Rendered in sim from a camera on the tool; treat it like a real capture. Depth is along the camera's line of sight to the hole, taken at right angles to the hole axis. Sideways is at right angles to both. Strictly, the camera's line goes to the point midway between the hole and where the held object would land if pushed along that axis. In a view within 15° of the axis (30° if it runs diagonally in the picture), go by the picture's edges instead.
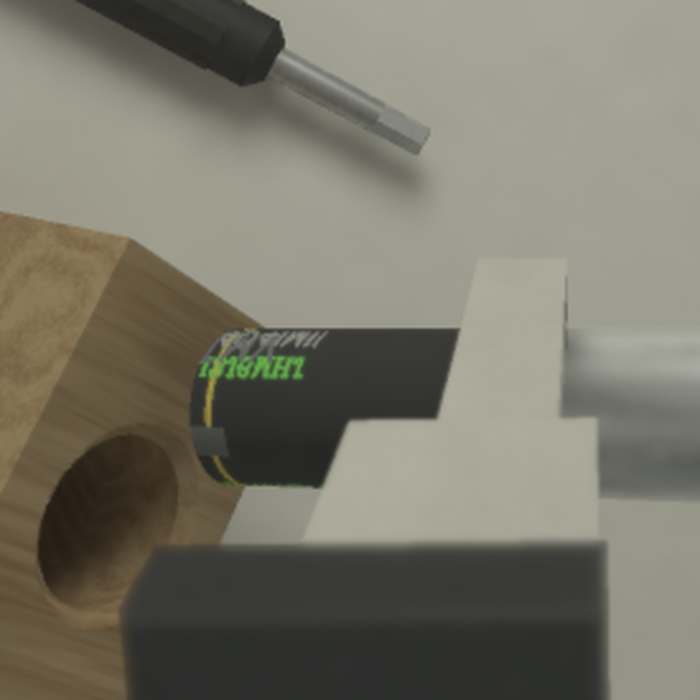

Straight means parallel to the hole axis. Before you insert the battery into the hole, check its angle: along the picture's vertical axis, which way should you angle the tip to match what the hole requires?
Up

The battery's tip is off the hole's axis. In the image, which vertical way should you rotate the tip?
Up

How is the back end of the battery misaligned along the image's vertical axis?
Tilted up

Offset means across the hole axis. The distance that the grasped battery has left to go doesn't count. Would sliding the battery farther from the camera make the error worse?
Yes

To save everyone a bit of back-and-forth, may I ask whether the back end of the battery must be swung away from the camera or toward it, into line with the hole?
Toward

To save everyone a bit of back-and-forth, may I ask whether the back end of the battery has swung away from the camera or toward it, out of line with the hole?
Away

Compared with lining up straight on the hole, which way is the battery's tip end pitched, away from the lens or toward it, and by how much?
Toward the lens, 8°

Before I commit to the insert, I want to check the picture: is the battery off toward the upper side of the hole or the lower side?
It's off toward the upper side in the picture.
